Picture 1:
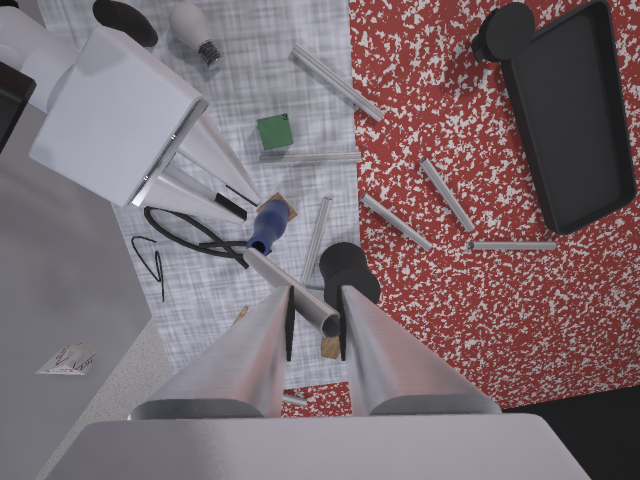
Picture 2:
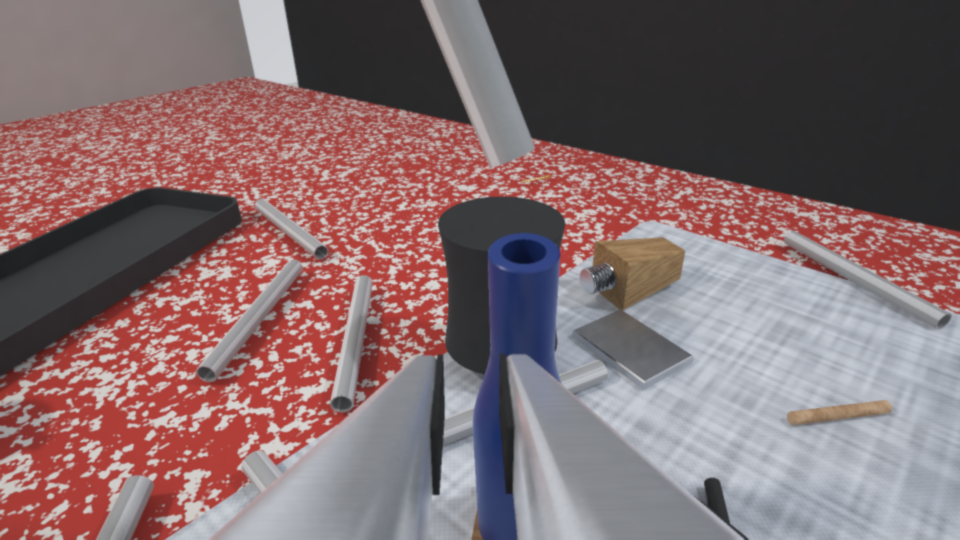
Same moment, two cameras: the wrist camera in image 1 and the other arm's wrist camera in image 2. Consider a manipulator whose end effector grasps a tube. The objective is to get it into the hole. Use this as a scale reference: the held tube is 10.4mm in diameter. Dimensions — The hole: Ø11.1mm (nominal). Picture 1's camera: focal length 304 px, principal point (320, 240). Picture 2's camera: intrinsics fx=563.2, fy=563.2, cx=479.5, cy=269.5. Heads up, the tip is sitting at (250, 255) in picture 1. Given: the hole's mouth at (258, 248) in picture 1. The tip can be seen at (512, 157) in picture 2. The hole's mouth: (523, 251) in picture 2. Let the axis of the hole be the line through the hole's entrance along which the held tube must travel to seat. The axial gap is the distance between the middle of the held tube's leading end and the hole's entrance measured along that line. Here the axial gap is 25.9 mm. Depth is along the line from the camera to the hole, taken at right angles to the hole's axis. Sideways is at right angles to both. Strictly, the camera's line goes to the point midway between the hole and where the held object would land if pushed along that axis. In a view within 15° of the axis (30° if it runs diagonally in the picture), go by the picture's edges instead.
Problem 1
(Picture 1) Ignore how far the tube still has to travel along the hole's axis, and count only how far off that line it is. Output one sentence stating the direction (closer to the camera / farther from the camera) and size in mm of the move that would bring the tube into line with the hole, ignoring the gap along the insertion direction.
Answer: Move it 4 mm farther from the camera.
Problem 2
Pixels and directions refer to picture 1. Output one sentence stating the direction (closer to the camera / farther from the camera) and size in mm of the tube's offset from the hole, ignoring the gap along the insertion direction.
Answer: The tube is 4 mm closer to the camera.
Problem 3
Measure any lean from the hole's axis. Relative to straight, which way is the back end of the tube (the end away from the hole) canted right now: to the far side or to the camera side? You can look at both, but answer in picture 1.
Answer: Camera side
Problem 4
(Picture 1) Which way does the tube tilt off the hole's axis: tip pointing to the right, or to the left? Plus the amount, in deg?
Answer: 21° left
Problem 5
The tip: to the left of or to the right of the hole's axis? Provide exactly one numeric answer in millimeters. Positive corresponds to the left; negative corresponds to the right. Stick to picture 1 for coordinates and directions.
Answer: 2
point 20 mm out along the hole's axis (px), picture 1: (253, 257)
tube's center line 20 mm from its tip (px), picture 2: (475, 66)
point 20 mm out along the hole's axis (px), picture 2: (525, 176)
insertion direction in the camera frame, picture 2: [0.03, 0.82, 0.58]
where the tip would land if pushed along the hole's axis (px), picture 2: (512, 258)
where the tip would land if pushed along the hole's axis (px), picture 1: (257, 242)
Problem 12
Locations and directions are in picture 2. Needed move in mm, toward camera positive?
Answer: -3 mm
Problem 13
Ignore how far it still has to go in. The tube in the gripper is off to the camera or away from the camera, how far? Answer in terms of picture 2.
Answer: To the camera, 3 mm.
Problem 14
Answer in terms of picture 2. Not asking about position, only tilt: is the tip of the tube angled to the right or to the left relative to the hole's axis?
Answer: right
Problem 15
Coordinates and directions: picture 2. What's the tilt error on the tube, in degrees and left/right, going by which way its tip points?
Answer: 22° right
